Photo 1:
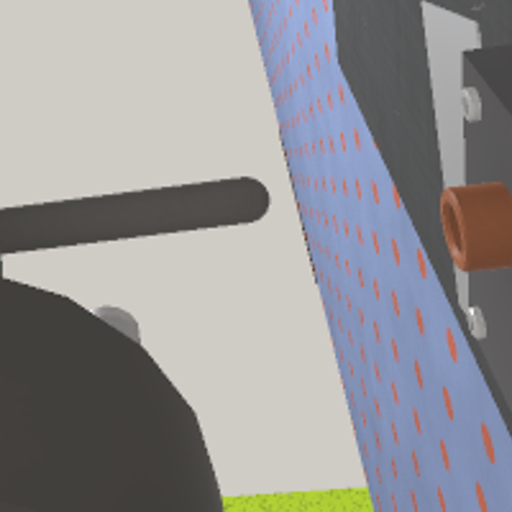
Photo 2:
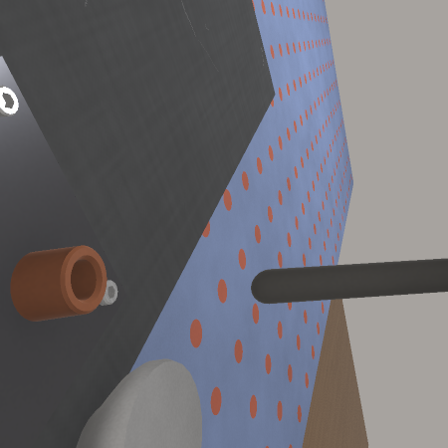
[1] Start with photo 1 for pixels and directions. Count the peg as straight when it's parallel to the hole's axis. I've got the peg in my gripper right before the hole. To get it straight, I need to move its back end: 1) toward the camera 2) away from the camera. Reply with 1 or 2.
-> 2

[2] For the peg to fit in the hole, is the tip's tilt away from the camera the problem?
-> Yes

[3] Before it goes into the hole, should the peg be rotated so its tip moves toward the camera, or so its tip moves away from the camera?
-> It should be rotated so its tip moves toward the camera.

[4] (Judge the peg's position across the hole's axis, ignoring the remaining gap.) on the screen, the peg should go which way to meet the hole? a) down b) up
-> a

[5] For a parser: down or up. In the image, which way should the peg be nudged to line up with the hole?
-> down

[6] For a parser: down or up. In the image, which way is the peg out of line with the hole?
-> up

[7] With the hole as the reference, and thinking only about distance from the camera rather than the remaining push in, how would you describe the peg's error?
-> Closer to the camera than the target

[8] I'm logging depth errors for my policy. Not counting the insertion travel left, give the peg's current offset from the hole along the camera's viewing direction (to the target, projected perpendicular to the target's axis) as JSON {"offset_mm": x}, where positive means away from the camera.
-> {"offset_mm": -3.6}
